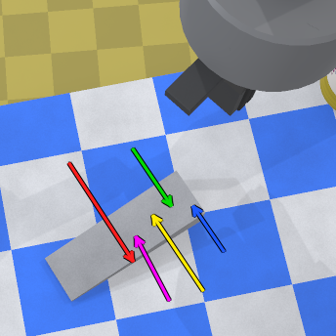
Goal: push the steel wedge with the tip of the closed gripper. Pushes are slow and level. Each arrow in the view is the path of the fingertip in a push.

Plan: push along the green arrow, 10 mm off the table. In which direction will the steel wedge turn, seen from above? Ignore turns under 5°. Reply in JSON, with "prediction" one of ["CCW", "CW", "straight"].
{"prediction": "CW"}
